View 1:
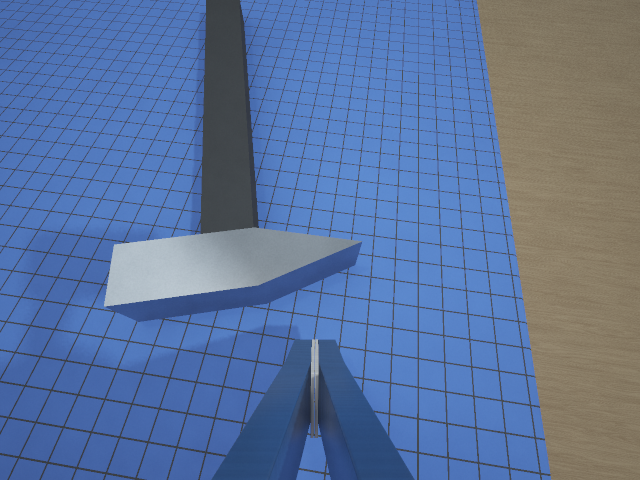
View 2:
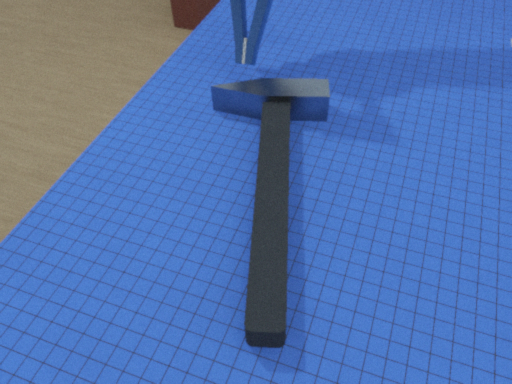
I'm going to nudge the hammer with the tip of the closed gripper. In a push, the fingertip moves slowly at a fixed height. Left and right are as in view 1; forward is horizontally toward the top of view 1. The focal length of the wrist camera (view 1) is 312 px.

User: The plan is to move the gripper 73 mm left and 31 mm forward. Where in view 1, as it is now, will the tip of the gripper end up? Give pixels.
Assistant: (150, 291)

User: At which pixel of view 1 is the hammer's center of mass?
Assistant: (224, 244)

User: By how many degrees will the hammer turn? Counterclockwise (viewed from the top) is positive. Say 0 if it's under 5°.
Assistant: -13
